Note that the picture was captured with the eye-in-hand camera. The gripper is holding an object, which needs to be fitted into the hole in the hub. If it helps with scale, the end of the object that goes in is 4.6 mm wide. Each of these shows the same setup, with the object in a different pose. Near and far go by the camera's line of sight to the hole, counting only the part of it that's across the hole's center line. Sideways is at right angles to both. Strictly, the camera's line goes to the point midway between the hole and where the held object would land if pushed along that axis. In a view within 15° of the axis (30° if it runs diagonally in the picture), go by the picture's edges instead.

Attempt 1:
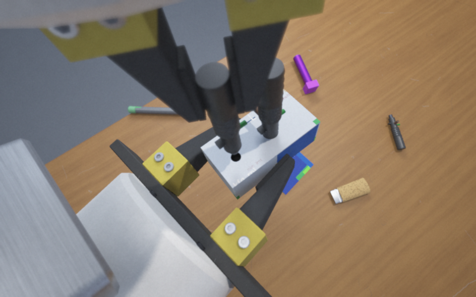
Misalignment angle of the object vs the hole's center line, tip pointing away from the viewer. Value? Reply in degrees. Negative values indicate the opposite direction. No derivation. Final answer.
0

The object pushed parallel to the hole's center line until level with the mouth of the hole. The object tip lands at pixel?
(235, 157)

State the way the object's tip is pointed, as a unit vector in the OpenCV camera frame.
[0.12, 0.43, 0.89]

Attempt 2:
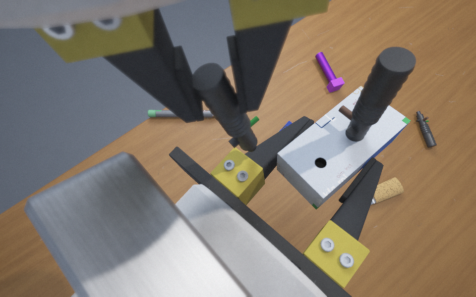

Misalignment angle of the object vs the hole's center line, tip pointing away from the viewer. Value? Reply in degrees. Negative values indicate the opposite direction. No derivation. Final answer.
3

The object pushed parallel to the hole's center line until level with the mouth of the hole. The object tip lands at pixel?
(251, 148)

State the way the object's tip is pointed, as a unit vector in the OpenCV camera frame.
[0.31, 0.40, 0.86]

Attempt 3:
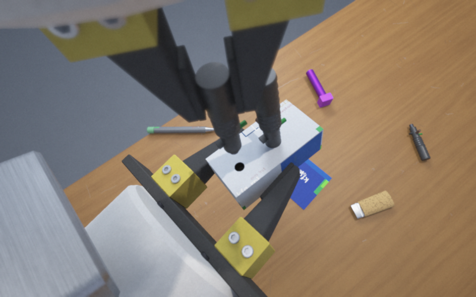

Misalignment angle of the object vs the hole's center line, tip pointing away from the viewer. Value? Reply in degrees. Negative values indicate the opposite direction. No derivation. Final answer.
6

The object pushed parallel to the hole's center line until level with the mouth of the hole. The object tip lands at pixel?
(239, 161)

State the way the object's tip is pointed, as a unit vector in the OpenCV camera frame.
[0.12, 0.43, 0.89]
